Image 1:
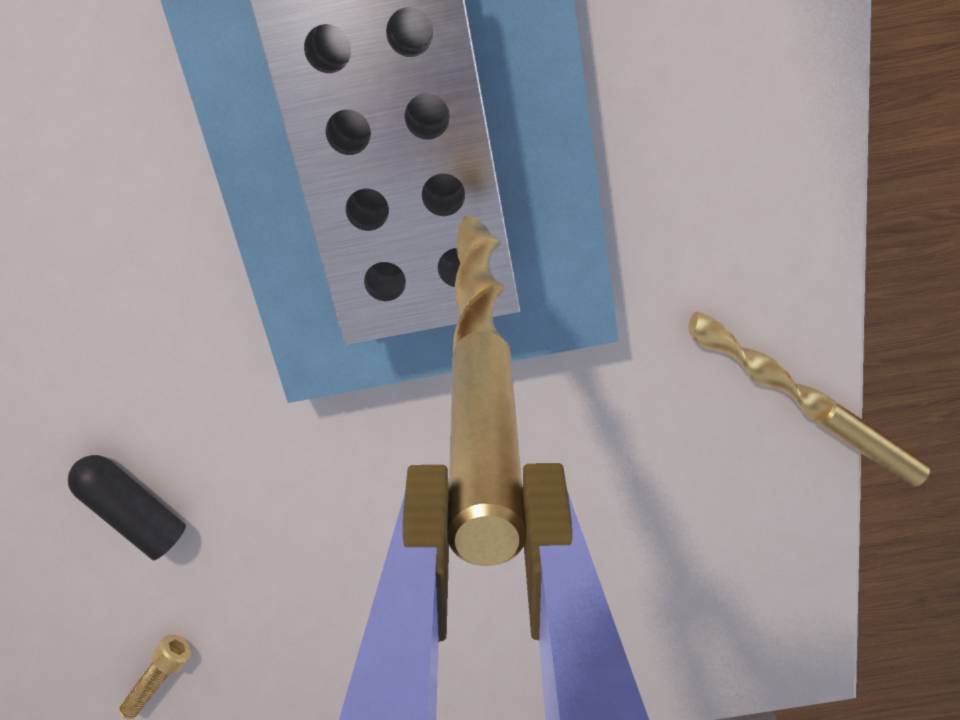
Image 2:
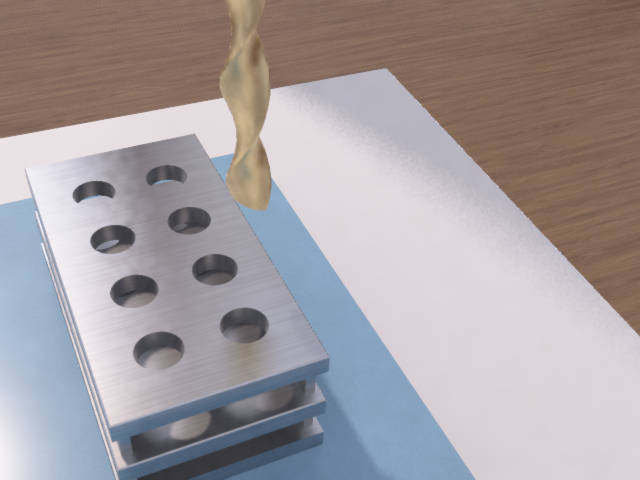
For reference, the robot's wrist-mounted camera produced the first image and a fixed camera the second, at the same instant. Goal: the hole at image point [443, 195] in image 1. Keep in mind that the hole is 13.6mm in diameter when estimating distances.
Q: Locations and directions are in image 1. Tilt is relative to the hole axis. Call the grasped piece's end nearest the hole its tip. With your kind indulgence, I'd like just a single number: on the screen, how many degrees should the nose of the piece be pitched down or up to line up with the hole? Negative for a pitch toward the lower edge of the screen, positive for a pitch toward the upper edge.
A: -3.8°
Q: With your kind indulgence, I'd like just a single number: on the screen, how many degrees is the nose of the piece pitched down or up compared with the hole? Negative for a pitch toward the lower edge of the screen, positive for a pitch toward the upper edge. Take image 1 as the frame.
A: +3.8°
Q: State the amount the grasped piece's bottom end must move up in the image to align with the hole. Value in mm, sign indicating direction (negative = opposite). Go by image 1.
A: +3.7
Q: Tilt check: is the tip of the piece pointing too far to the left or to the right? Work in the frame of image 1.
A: right
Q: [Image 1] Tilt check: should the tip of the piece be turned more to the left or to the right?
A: left
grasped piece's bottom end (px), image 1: (478, 232)
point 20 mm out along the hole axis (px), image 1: (443, 212)
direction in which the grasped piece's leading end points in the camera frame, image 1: [-0.01, -0.48, 0.88]
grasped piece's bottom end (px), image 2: (249, 199)
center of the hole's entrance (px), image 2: (214, 269)
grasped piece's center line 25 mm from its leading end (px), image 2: (246, 126)
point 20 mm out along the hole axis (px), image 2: (212, 217)
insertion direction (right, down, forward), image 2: [-0.05, 0.75, 0.66]
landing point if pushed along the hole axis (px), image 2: (249, 273)
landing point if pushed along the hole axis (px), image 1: (474, 206)
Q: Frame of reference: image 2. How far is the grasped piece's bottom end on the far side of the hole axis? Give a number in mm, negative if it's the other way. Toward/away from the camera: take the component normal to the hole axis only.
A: -2.2
